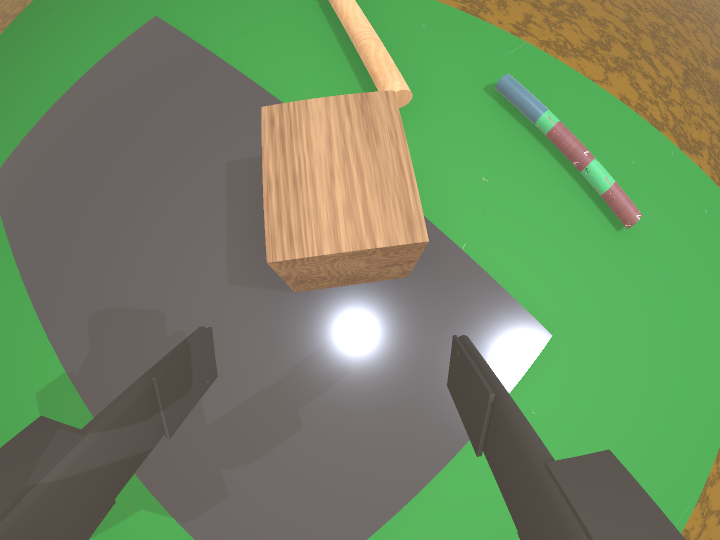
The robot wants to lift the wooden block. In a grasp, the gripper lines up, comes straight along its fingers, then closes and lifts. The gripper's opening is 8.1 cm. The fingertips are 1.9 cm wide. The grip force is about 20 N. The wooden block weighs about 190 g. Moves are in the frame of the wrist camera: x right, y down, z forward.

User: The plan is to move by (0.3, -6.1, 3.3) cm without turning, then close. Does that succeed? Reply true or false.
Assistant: true

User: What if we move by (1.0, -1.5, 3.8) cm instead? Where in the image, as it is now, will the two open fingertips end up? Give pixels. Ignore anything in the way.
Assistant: (267, 300) and (450, 304)

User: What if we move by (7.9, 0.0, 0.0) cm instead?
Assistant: (443, 355) and (627, 345)

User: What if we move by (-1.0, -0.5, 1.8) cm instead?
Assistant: (209, 329) and (413, 337)

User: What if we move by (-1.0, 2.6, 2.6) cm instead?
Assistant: (220, 396) and (408, 406)
